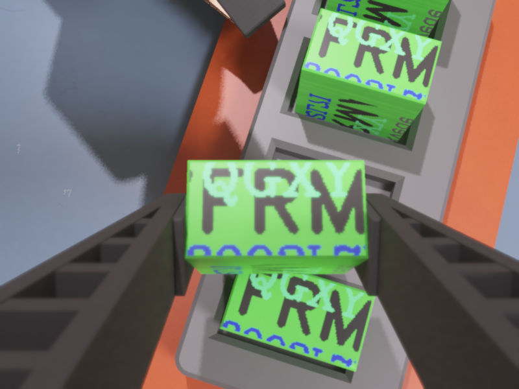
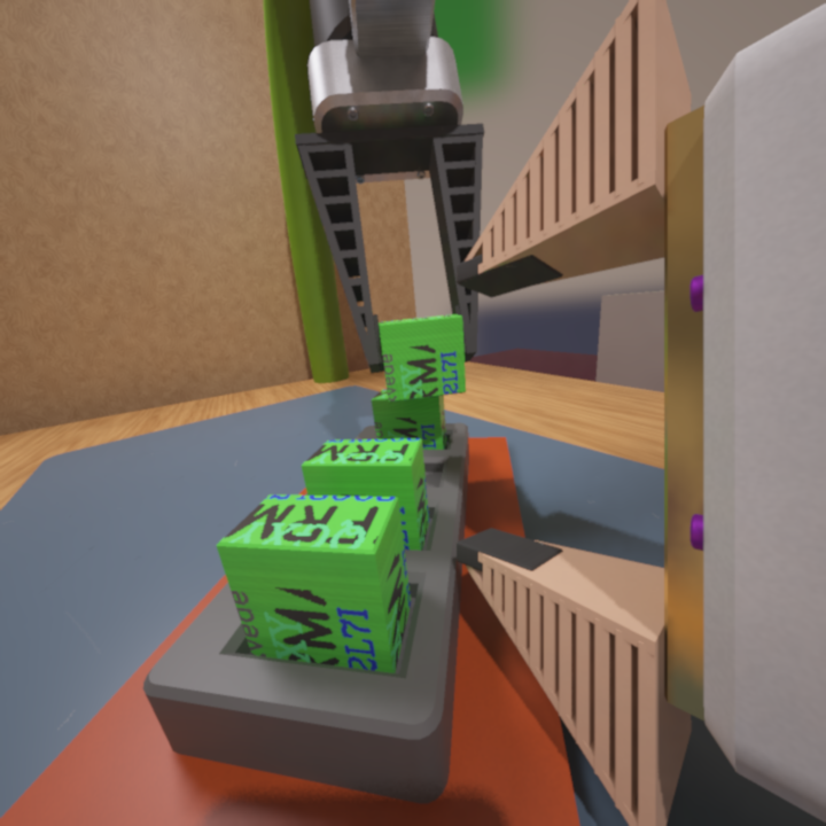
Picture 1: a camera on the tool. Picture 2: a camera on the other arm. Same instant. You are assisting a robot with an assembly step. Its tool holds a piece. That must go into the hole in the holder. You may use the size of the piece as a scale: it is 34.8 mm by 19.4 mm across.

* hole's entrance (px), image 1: (325, 198)
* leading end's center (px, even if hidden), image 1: (272, 235)
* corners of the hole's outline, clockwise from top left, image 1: (275, 145), (397, 180), (378, 254), (253, 216)
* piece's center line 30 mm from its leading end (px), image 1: (275, 211)
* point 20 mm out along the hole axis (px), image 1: (334, 182)
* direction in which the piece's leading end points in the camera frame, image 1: [0.00, 0.22, 0.97]
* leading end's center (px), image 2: (424, 392)
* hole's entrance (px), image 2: (398, 470)
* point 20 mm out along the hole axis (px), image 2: (393, 429)
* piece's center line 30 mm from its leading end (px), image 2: (418, 327)
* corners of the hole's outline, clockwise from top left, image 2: (365, 459), (444, 458), (438, 484), (347, 484)
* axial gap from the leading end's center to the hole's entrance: 30.3 mm
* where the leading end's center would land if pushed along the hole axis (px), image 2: (429, 451)
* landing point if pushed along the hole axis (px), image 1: (270, 250)

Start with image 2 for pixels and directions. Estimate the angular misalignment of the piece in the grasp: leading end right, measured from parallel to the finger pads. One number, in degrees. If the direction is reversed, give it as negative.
0

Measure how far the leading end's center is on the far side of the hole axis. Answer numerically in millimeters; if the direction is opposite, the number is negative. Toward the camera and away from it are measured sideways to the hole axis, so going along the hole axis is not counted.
17.3

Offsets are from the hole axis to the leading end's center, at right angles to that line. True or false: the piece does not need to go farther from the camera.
True

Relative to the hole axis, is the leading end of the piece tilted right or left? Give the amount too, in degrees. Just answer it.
0°

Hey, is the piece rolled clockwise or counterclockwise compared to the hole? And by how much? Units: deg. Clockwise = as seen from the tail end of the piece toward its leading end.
counterclockwise, 17°

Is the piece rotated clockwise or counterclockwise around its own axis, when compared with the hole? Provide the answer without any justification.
counterclockwise

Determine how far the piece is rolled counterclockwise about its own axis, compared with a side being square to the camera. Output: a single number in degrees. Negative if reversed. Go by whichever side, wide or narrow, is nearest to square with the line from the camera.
7

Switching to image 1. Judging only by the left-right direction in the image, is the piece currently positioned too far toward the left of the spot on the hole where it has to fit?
Yes

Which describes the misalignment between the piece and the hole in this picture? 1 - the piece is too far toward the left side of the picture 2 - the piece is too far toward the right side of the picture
1

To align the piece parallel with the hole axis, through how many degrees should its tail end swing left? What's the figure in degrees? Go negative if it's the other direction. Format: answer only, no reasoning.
0
